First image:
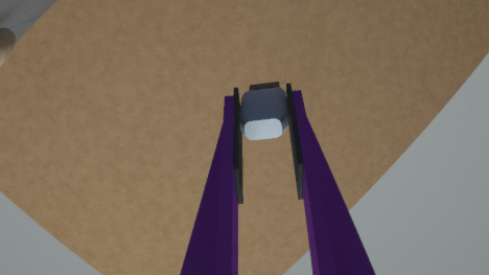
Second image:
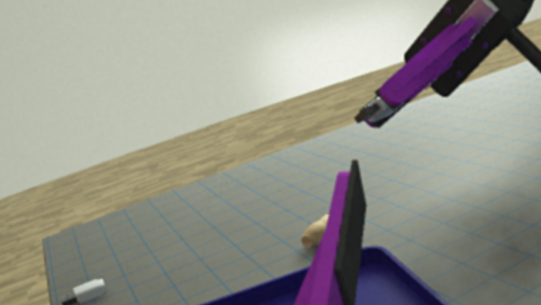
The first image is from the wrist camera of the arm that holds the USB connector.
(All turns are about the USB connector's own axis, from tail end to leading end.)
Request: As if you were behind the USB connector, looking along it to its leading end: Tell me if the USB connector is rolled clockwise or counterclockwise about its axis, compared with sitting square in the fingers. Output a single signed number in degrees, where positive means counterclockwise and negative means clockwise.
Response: 4
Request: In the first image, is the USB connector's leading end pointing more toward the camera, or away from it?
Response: Away
